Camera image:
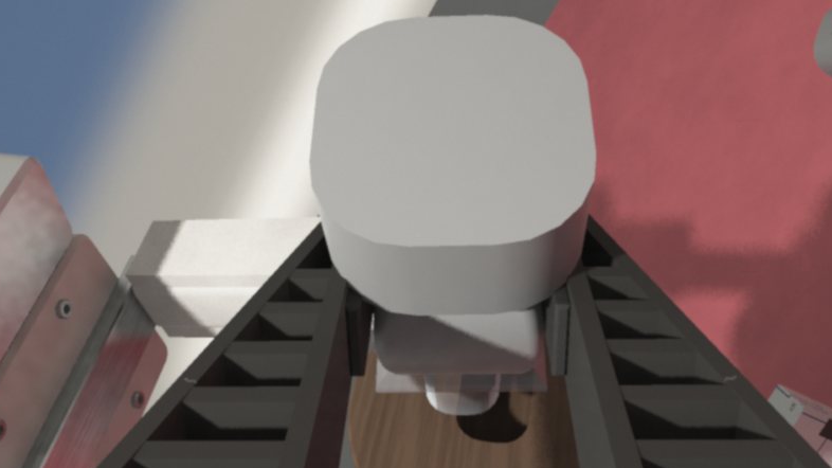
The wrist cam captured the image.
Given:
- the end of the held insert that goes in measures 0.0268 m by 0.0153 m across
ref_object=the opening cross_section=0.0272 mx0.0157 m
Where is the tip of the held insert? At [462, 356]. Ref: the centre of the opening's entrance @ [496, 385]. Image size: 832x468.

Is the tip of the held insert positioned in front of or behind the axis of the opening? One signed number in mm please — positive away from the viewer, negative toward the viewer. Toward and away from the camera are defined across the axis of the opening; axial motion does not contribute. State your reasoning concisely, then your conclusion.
Leading end at [462, 356], opening at [496, 385]
Gap along the axis ≈ 10.0 mm
Pushed straight in, it lands at [462, 381]
Its miss has a component of 3.3 px away from the viewer
Scale that way ≈ 3.97 px/mm
Offset = 3.3 / 3.97 = 0.8 mm
Answer: 0.8
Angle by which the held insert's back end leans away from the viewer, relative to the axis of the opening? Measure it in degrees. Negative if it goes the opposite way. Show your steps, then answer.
Leading end at [462, 356]
50 mm back along its center line: [456, 231]
If it were straight, that would be at [461, 194]
The difference has a component of 34.7 px toward the viewer
At about 4.38 px/mm, that's 34.7 / 4.38 = 7.9 mm
Its back end leans asin(7.9 / 50) = 9° that way, so its leading end points away from the viewer
Answer: -9
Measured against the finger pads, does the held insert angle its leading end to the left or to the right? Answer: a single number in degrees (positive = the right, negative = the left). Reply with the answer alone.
1
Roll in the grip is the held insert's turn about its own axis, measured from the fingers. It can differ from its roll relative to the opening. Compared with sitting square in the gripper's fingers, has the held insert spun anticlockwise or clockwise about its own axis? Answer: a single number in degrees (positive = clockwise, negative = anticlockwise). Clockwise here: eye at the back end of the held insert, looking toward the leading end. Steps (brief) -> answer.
Across its leading end, its midline runs from [428, 356] to [496, 355]
Square in the fingers, that would run from [428, 356] to [496, 355]
So it's rolled about 0°
Answer: 0
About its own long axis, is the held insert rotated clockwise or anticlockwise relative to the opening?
anticlockwise
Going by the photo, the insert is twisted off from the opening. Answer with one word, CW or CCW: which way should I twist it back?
CW
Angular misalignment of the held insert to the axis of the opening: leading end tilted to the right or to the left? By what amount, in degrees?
1° right
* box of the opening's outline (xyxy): [456, 333, 534, 443]
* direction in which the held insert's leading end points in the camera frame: [0.05, 0.57, 0.82]
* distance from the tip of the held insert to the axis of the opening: 7.6 mm
